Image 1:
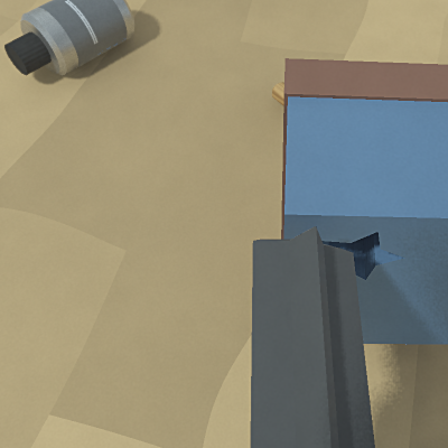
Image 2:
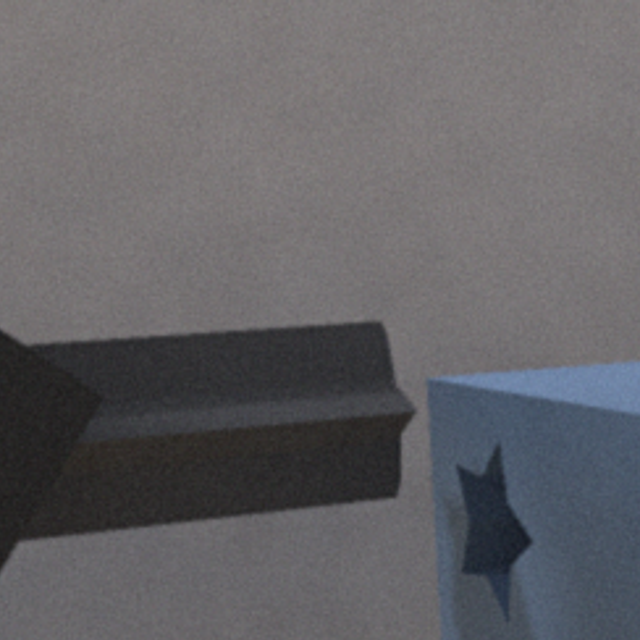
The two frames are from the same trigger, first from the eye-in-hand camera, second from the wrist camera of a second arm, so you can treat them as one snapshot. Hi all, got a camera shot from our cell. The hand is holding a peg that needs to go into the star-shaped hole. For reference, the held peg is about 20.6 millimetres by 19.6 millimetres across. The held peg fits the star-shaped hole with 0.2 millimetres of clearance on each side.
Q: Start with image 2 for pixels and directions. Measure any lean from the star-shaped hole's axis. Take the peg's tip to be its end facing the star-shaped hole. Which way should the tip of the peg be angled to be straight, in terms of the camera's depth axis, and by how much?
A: Toward the camera, 3°
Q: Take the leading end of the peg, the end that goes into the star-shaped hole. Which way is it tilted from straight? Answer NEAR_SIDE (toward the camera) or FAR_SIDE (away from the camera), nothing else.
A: FAR_SIDE
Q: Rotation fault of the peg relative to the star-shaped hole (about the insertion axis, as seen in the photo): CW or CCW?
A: CCW
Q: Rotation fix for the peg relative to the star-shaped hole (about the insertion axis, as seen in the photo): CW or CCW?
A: CW
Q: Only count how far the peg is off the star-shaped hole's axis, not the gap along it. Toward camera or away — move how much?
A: 11.4 mm toward the camera.
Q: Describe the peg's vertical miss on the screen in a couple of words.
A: Too far up
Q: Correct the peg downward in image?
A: Yes
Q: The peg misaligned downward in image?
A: No
